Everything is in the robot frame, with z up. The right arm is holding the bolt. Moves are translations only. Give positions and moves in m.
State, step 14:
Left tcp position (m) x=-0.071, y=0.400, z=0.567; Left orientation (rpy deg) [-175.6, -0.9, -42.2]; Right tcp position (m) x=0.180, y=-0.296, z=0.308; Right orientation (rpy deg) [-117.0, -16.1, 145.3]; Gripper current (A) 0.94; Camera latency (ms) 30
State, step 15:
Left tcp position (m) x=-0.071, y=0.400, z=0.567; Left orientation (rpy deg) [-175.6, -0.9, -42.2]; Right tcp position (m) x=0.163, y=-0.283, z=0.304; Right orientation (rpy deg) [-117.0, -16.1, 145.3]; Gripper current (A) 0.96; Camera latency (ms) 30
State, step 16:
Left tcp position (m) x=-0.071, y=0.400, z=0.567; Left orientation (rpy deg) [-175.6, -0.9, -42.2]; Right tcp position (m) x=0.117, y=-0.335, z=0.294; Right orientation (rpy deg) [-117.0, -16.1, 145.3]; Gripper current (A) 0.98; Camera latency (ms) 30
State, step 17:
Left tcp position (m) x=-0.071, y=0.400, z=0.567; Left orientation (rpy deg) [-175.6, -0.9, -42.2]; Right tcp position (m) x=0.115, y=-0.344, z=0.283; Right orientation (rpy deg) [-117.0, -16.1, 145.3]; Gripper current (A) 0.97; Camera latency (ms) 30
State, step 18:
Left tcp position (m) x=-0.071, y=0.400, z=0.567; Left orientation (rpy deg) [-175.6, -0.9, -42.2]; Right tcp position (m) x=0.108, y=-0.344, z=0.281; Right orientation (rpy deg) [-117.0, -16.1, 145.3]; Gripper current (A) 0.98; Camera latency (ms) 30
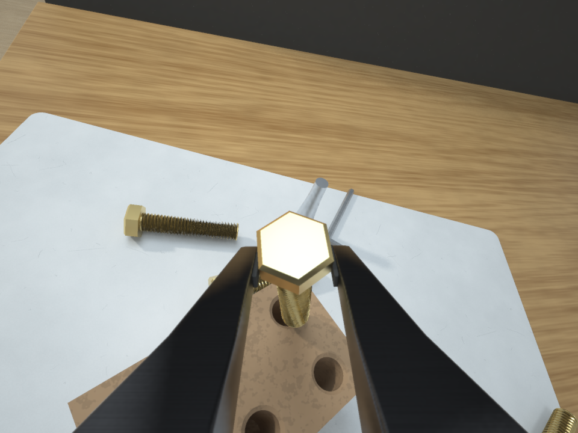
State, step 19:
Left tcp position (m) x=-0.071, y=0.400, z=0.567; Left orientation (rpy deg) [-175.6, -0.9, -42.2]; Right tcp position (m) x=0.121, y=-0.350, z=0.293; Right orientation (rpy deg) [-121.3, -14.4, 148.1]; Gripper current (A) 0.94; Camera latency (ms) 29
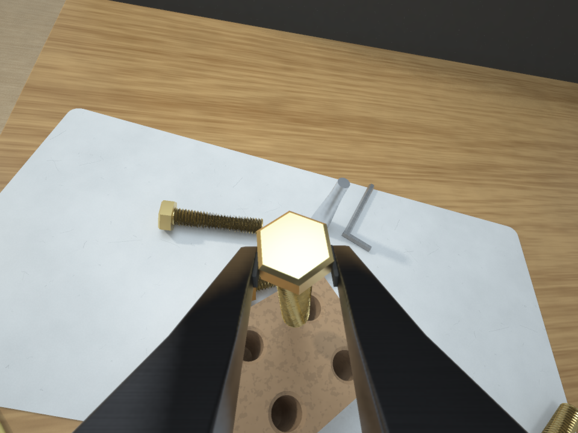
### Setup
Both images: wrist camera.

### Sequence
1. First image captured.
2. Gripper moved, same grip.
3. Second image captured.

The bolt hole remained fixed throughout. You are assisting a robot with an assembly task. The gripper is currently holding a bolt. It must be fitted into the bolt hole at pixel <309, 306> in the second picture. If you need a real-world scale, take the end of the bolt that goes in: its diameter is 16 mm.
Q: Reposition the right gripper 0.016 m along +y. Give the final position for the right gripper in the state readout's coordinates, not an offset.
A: x=0.121, y=-0.334, z=0.293
